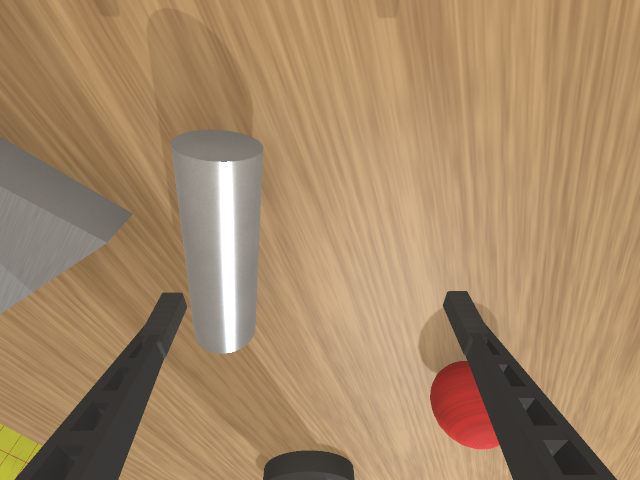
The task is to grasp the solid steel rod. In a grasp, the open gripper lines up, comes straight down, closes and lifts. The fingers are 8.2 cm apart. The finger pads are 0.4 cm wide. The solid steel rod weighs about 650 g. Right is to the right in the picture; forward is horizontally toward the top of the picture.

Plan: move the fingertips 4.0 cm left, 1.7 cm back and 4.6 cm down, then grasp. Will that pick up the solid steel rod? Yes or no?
Yes

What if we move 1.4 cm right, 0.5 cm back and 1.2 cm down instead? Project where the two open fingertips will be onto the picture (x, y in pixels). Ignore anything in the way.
(238, 285) and (468, 283)
